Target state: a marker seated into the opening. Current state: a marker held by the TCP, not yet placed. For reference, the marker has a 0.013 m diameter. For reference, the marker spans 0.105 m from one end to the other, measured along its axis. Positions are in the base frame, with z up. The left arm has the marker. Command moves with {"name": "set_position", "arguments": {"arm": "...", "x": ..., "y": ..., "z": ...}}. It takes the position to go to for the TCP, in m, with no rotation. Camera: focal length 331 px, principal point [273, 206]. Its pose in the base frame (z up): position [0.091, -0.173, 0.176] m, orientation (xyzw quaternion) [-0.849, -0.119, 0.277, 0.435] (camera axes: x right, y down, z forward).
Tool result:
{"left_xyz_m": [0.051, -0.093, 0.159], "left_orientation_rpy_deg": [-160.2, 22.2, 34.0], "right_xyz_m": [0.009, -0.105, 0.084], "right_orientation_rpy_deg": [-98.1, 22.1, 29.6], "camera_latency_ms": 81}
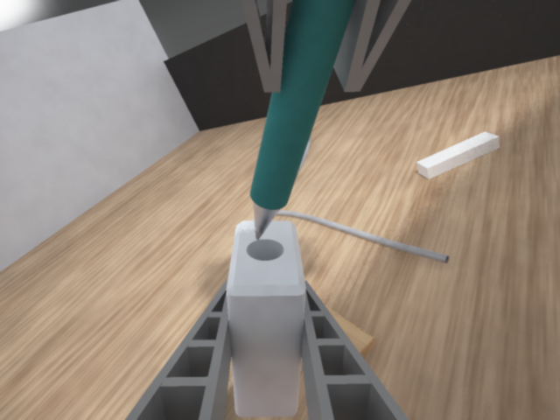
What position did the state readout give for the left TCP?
[0.051, -0.093, 0.159]
